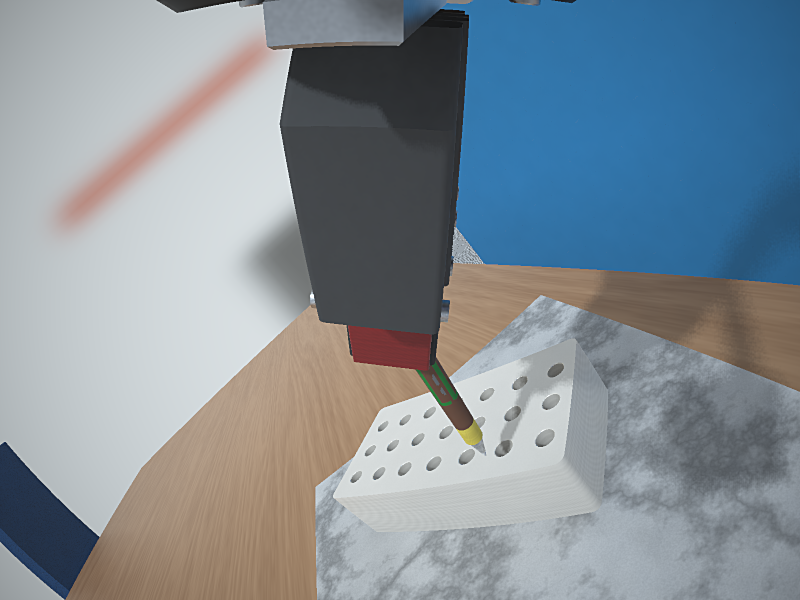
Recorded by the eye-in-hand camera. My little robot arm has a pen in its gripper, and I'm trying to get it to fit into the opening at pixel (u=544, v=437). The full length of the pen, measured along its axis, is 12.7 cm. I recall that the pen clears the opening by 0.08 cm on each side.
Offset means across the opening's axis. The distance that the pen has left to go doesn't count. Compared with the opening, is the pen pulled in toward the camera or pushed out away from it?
Pushed out
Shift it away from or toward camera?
Toward
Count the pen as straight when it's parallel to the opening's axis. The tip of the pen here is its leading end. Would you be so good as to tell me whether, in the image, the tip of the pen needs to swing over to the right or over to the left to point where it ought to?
It needs to swing 7.0° over to the right.
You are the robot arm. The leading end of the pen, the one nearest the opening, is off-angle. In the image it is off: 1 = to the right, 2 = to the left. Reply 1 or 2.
2
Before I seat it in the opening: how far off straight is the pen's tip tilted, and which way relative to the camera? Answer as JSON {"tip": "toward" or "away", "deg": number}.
{"tip": "away", "deg": 20.5}
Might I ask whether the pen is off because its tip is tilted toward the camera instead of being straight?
No
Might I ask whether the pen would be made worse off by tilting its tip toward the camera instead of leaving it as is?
No
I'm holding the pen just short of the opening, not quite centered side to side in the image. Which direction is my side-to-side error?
Leftward.
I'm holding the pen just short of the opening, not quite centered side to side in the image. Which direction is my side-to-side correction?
Rightward.
